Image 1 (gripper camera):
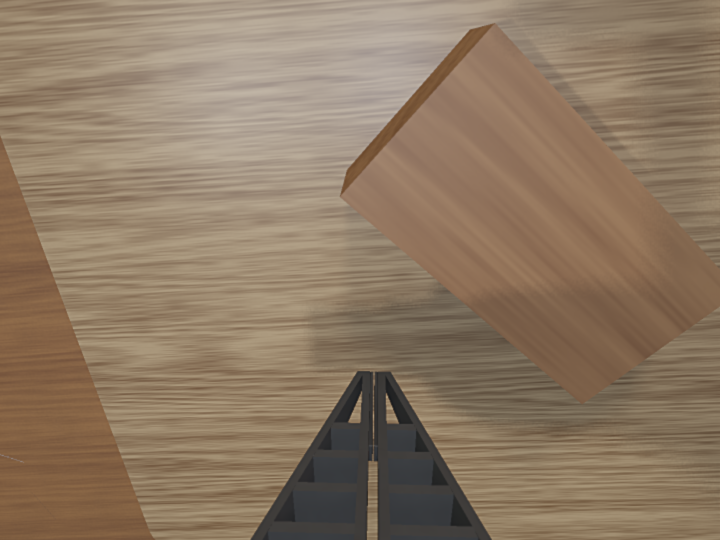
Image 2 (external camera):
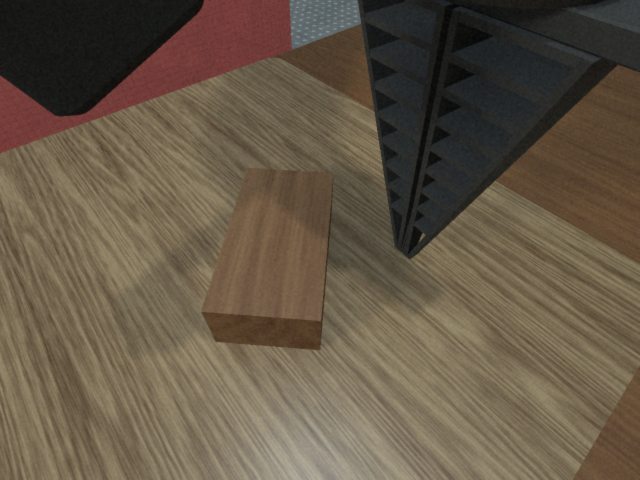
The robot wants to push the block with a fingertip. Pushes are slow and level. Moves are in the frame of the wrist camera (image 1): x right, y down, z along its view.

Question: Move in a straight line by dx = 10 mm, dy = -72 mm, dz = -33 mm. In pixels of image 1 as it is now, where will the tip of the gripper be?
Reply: (426, 69)

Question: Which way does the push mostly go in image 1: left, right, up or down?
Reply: up

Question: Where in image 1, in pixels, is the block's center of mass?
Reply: (528, 226)

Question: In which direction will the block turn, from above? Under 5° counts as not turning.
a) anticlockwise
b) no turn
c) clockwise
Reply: c
